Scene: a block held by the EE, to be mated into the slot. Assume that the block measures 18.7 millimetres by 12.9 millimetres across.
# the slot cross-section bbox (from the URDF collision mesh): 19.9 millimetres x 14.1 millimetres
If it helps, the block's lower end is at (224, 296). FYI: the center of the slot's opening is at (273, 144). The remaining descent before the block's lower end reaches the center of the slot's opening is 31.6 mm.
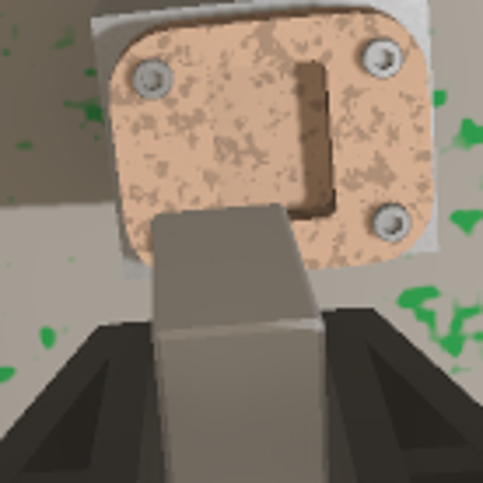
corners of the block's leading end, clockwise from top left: (156, 216), (280, 206), (288, 372), (171, 381)
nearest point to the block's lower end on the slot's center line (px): (294, 233)
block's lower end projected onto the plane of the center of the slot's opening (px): (217, 196)
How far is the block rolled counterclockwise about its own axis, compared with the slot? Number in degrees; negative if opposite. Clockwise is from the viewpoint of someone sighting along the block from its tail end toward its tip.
-2
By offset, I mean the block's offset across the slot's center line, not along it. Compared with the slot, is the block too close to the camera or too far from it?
Too far
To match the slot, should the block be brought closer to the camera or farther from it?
Closer
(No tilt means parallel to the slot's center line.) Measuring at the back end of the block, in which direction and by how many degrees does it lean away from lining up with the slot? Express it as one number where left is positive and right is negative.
-2°
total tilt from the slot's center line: 2 degrees
